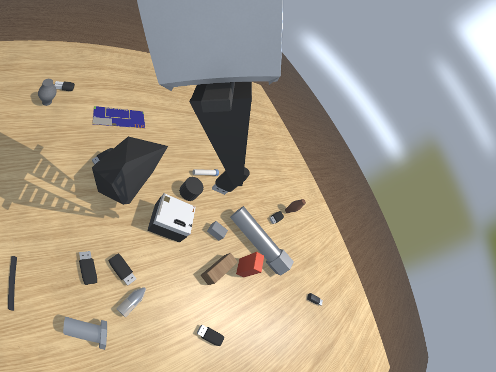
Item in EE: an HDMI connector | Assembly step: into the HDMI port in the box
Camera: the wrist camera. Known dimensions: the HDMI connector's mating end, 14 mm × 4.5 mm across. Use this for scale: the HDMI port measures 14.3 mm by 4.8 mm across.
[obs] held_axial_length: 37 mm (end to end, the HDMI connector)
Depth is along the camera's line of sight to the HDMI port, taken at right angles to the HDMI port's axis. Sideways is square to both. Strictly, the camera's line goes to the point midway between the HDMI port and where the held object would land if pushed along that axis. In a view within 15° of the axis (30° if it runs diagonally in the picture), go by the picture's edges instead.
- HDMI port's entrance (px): (179, 222)
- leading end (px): (218, 190)
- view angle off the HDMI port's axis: 31°
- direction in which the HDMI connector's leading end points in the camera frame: [-0.61, 0.47, 0.63]
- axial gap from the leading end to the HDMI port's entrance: 89 mm
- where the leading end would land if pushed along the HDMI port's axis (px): (180, 223)
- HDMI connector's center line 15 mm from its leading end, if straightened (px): (227, 182)
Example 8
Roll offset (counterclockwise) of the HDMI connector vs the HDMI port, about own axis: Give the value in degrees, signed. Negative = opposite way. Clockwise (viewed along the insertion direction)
2
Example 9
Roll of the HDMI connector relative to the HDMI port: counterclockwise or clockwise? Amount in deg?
counterclockwise, 2°
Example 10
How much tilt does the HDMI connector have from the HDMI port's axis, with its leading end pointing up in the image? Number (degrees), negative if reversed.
0
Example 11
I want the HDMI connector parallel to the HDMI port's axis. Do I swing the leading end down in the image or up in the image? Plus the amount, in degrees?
0°
